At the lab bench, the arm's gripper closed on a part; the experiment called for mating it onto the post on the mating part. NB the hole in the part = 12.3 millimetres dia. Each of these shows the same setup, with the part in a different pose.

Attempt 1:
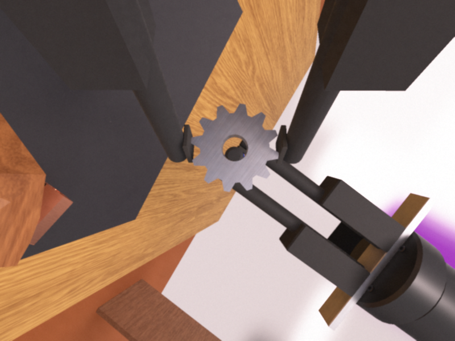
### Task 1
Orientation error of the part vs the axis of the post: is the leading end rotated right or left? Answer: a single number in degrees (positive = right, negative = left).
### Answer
0.0
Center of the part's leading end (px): (234, 149)

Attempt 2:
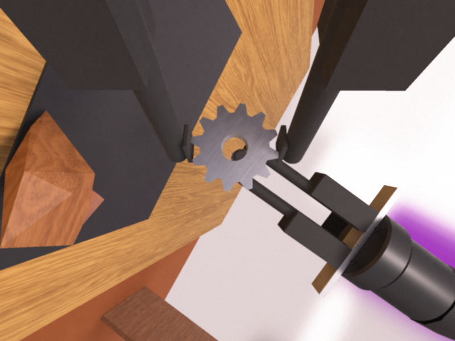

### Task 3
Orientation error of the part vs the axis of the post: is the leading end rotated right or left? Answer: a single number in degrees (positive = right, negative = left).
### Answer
0.0
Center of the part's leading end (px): (234, 149)
